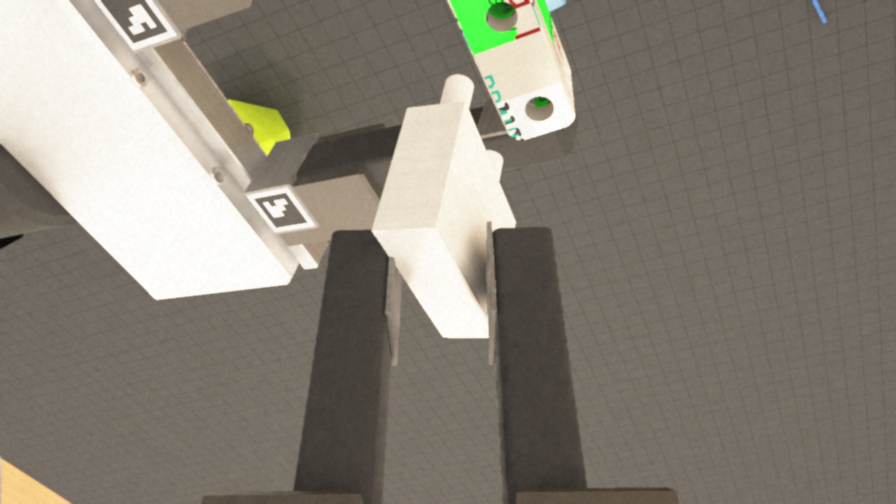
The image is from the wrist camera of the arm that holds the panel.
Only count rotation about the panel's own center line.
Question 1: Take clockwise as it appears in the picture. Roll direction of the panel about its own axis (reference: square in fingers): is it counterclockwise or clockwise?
Counterclockwise

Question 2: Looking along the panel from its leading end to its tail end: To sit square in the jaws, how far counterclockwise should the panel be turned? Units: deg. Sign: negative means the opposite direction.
+18

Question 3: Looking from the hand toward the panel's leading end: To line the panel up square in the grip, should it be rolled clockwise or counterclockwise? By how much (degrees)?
Clockwise, 18 degrees
